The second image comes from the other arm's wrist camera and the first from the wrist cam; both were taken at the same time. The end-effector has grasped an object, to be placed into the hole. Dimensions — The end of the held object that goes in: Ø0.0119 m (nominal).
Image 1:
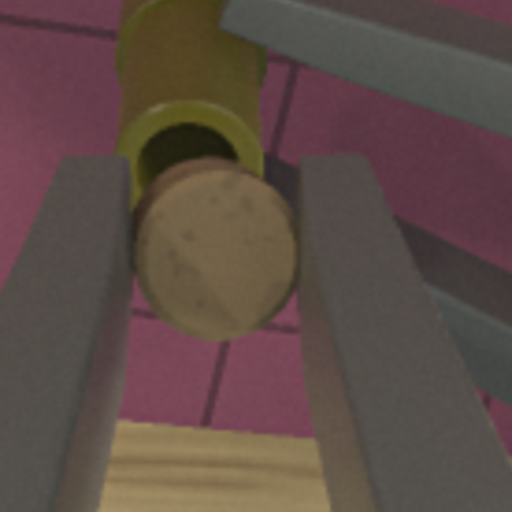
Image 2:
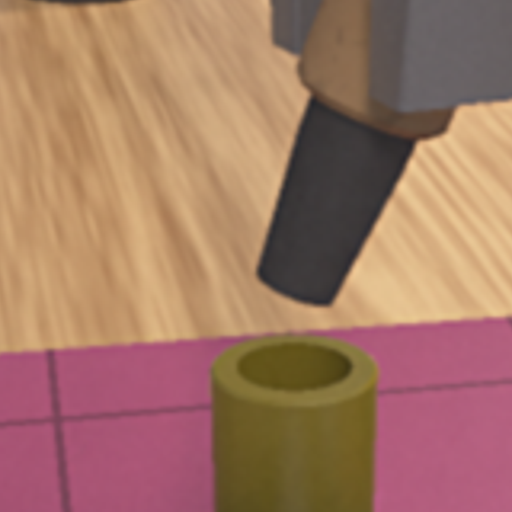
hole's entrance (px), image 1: [188, 169]
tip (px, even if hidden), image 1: [186, 206]
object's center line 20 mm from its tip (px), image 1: [206, 235]
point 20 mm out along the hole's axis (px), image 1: [185, 254]
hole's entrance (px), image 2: [294, 366]
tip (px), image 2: [295, 286]
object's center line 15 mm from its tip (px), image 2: [347, 158]
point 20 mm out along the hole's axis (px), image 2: [295, 189]
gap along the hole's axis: 9.2 mm
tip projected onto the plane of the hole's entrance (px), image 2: [294, 365]
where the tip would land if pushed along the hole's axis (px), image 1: [187, 169]

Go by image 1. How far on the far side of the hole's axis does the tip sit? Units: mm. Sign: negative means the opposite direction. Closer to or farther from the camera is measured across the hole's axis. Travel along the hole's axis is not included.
0.0

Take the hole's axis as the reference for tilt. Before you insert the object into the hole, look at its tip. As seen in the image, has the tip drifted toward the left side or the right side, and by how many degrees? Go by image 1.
The left side, 6.1 degrees

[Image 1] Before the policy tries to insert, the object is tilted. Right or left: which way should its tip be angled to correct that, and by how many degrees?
Right, 6.1 degrees

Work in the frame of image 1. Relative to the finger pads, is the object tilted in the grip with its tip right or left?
left

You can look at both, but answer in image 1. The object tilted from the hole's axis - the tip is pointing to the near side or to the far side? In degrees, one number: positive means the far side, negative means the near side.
20.2

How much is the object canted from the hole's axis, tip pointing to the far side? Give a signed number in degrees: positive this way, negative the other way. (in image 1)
20.2
